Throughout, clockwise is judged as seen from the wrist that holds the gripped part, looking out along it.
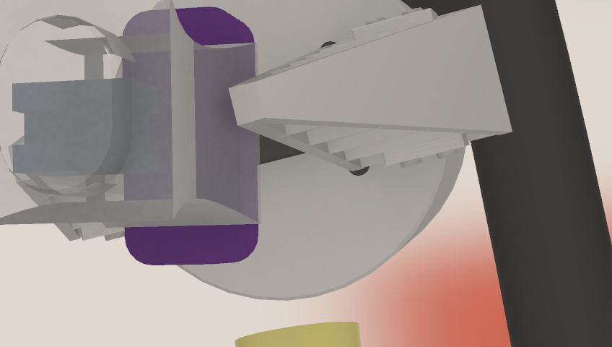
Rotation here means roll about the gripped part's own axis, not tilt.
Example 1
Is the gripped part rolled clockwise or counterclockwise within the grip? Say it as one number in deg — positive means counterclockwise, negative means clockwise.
12
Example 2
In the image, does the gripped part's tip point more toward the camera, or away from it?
toward
